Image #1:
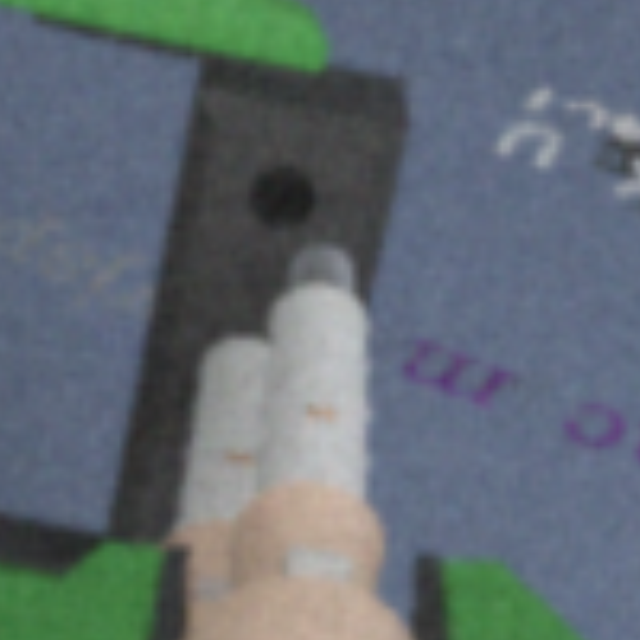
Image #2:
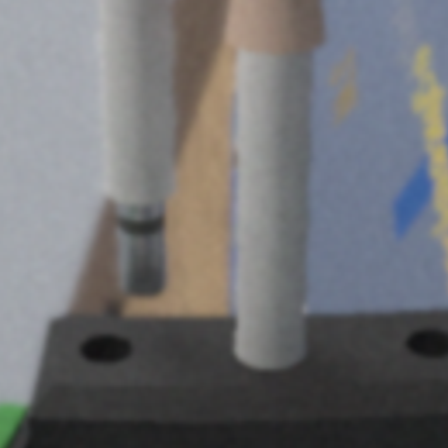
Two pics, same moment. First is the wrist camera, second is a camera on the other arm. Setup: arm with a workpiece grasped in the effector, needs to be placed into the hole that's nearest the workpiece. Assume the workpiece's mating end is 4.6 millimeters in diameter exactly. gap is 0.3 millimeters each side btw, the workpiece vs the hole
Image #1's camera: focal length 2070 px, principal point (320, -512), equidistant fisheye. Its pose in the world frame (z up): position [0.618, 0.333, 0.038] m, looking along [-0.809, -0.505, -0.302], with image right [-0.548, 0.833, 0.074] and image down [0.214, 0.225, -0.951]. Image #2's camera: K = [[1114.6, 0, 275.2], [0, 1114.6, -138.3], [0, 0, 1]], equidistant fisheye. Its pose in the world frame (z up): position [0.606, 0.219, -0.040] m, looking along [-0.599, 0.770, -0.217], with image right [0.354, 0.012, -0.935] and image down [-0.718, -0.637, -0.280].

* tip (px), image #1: (321, 272)
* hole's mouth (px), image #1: (283, 197)
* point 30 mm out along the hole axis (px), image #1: (269, 353)
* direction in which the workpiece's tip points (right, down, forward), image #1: [0.02, 0.00, 1.00]
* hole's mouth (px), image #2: (106, 349)
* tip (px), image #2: (143, 286)
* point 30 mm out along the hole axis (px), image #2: (92, 61)
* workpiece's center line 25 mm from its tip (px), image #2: (136, 48)
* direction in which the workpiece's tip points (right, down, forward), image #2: [-0.01, 0.98, 0.18]
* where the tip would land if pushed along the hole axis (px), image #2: (145, 328)
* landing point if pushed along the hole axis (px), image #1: (322, 248)
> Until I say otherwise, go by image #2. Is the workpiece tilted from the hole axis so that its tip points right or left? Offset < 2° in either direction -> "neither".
neither
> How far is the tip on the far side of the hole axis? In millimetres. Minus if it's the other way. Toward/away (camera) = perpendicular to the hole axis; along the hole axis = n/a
3.5
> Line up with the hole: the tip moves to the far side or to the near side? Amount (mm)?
near side, 3.5 mm
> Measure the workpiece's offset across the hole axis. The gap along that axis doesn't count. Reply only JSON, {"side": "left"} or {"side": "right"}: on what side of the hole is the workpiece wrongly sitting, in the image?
{"side": "right"}
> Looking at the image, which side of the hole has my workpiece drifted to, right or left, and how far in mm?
Right, 3.9 mm
